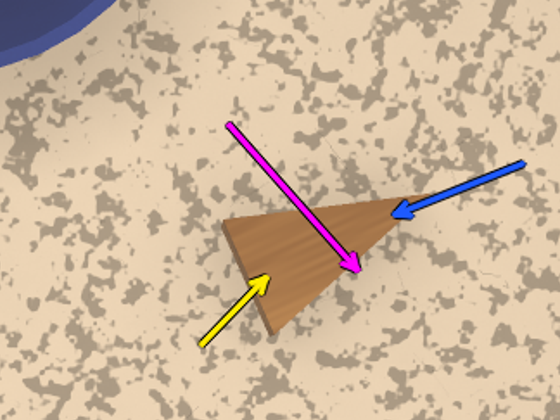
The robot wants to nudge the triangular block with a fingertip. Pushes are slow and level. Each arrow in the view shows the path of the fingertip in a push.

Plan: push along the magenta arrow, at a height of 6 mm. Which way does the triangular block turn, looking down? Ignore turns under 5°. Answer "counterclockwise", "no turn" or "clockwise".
clockwise
